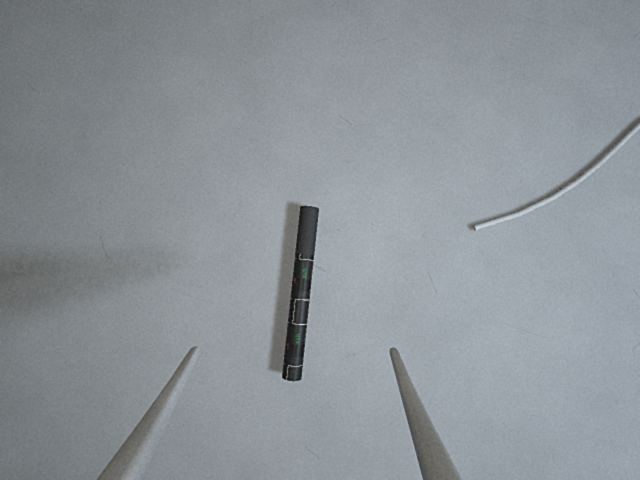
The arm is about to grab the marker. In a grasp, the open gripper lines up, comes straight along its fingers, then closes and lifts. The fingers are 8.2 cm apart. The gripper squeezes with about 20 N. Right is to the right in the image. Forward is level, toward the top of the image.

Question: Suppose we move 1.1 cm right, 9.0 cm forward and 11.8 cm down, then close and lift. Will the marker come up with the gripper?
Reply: No.

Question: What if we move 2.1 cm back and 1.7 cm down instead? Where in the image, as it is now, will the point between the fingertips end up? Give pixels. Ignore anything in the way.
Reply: (297, 385)

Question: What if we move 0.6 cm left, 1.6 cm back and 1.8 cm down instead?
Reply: (284, 375)

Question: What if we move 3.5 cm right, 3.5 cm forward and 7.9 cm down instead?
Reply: (353, 269)

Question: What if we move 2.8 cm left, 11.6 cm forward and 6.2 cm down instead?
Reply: (260, 146)
